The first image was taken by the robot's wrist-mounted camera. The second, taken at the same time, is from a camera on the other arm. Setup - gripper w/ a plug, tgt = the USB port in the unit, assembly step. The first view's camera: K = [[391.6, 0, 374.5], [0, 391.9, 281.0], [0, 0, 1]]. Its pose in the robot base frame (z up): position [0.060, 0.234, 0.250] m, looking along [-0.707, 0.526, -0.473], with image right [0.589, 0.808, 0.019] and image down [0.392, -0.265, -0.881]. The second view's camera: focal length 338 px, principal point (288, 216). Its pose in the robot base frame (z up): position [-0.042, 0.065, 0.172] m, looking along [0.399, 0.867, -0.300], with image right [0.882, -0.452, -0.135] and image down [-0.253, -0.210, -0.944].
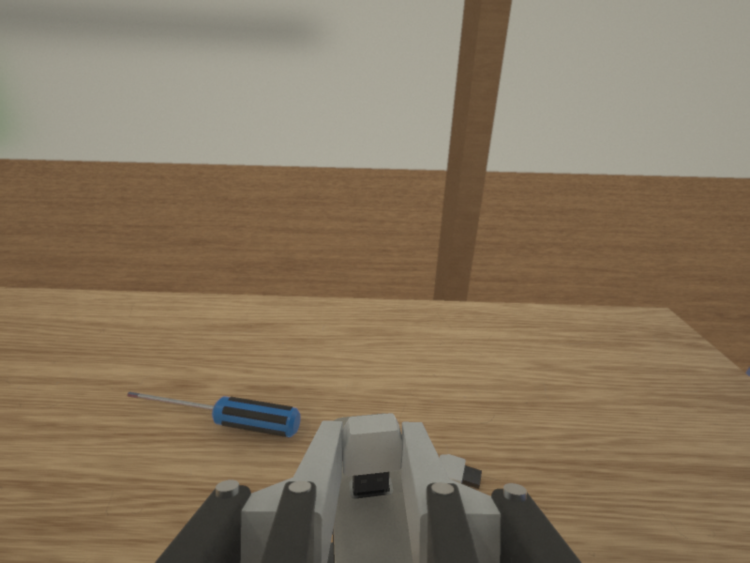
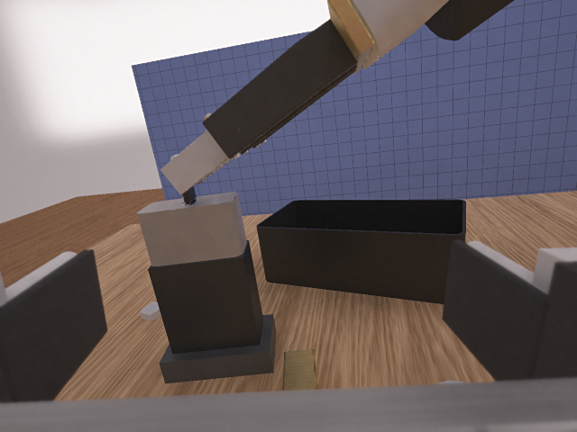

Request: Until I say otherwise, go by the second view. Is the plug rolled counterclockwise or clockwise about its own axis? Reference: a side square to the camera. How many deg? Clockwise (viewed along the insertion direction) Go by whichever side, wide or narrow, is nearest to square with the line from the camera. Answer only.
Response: clockwise, 19°

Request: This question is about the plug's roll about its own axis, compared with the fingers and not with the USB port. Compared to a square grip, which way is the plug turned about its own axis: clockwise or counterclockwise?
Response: counterclockwise

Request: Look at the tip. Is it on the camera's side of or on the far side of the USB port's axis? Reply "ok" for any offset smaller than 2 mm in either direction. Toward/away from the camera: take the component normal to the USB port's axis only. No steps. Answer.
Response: ok
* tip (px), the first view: (370, 485)
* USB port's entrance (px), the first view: (371, 486)
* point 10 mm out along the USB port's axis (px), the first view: (371, 467)
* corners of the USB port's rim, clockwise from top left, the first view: (352, 481), (387, 477), (390, 491), (353, 496)
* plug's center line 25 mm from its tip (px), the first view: (372, 434)
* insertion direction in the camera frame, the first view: [-0.02, 0.88, 0.47]
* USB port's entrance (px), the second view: (190, 202)
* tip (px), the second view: (190, 200)
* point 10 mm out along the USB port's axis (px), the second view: (187, 187)
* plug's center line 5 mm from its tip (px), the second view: (189, 192)
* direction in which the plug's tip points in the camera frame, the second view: [0.14, 0.95, 0.29]
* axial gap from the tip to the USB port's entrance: 1 mm
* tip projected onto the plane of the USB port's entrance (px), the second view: (191, 202)
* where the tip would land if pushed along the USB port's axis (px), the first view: (370, 487)
